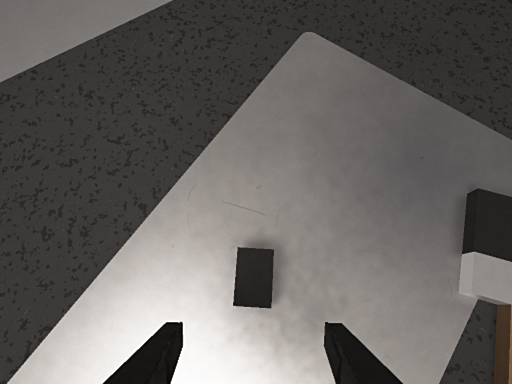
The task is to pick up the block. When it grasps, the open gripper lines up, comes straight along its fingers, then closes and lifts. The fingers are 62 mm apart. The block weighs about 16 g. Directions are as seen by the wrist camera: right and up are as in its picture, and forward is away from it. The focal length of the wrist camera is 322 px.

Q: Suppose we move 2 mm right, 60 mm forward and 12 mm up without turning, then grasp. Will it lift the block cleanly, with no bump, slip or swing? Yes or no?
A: Yes

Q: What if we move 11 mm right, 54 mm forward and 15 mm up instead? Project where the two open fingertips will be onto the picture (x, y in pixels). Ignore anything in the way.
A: [221, 269] and [323, 269]

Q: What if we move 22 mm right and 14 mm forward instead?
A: [236, 321] and [364, 321]

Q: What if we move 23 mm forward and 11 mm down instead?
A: [193, 334] and [314, 335]

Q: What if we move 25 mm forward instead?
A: [194, 312] and [314, 312]

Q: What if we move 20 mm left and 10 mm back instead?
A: [130, 343] and [281, 343]

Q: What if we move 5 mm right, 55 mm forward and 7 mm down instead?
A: [212, 305] and [313, 305]

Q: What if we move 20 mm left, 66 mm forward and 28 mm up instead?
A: [176, 244] and [272, 245]
